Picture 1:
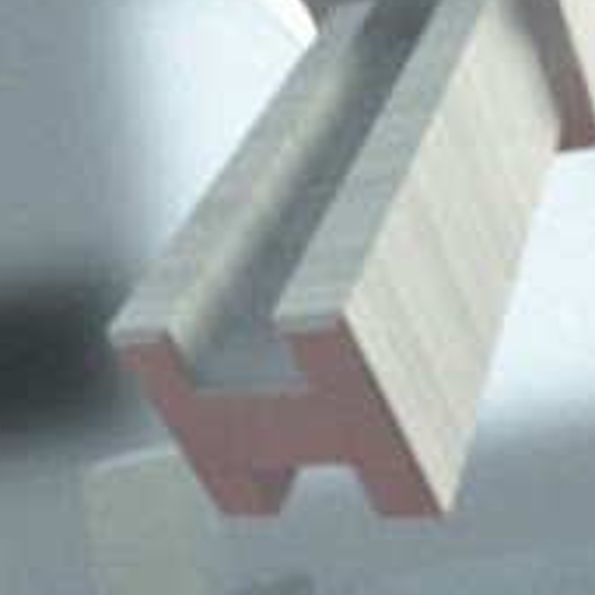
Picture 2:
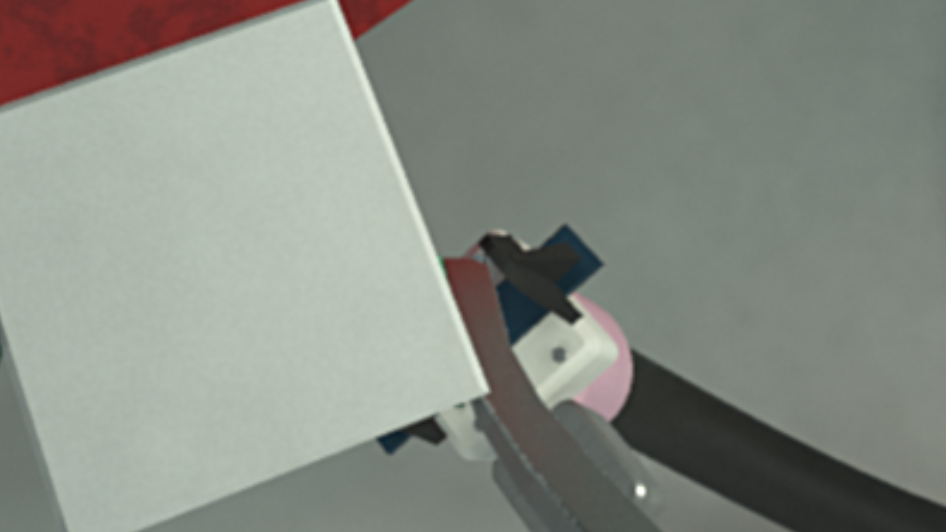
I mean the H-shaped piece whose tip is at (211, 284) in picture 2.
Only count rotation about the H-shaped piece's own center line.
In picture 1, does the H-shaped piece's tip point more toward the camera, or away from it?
Toward

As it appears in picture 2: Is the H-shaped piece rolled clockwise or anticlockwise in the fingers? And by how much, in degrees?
22° anticlockwise
